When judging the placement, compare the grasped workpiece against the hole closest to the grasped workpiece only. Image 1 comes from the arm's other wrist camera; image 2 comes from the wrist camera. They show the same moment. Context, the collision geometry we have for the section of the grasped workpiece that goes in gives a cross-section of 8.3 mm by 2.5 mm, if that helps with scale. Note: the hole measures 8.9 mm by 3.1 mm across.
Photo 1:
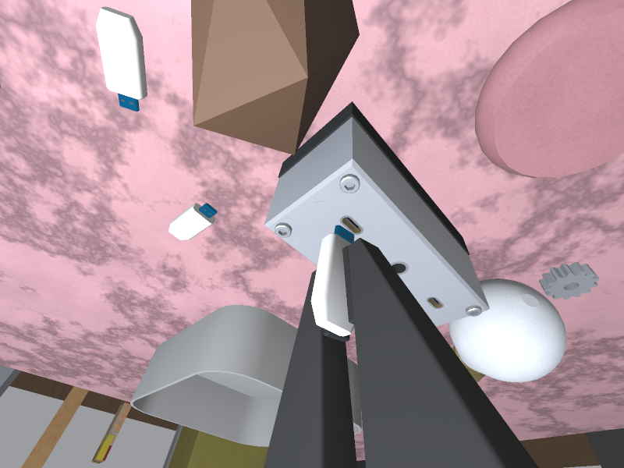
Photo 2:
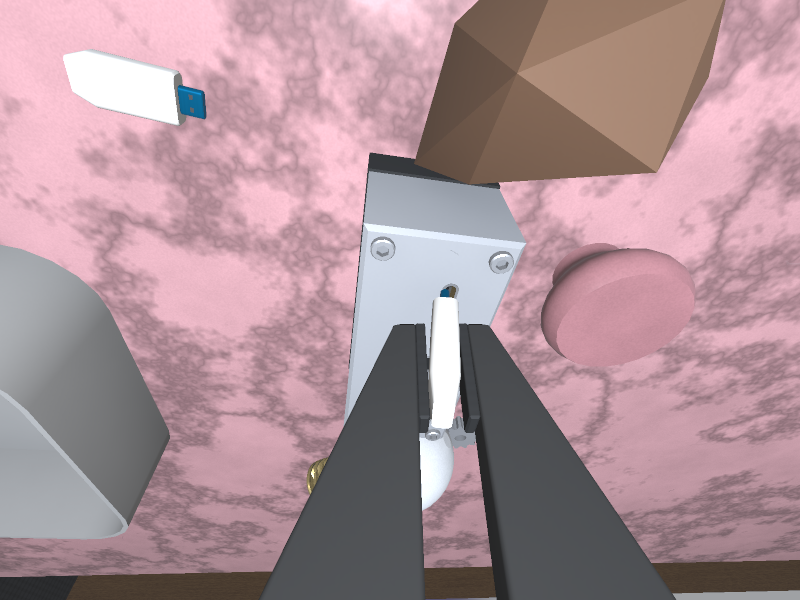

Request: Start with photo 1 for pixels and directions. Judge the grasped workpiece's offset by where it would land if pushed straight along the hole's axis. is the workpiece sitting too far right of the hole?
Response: no

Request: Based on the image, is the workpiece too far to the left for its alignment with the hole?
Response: Yes

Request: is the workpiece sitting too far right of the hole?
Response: no

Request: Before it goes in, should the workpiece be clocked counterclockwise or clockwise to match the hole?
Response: clockwise

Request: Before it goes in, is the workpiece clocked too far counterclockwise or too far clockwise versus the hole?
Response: counterclockwise

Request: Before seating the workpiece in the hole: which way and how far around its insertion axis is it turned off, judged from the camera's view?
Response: counterclockwise 9°

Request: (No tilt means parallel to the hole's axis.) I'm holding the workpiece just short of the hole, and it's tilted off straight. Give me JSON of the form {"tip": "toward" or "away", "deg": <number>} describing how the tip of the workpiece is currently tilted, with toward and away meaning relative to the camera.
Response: {"tip": "toward", "deg": 5}

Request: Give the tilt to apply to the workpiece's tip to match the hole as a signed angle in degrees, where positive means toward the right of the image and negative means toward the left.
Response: -4°
